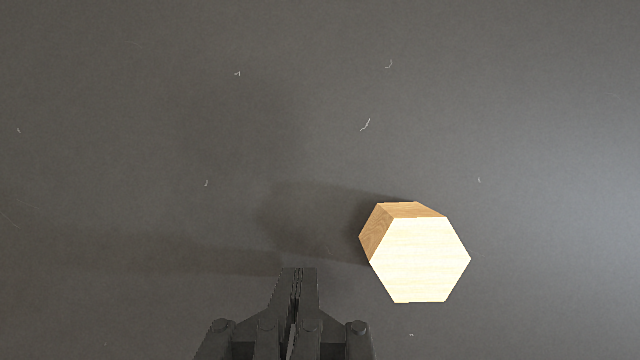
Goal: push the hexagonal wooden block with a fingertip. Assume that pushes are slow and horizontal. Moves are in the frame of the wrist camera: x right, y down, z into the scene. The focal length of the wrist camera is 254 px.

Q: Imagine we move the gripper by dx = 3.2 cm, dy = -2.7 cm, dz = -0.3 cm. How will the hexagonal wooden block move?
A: It slides, and turns clockwise by about 30° (seen from above).

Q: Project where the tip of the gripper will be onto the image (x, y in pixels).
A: [371, 221]
